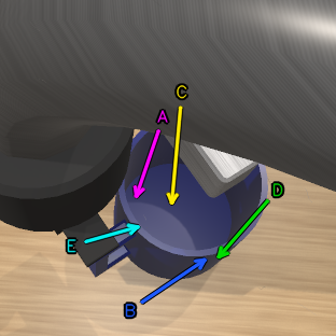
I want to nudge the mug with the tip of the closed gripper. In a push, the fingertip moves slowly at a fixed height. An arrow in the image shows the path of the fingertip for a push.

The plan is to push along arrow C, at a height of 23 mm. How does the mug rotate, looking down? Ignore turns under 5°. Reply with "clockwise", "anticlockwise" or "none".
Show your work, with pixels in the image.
The push goes from [180, 107] to [171, 202].
In the image, it goes mostly down.
The center of mass is at [173, 210]. Projected to the push's height, it's at [170, 216].
The push's line passes through the center of mass.
Pushing down, through the center of mass, slides it with almost no turn.
Answer: none
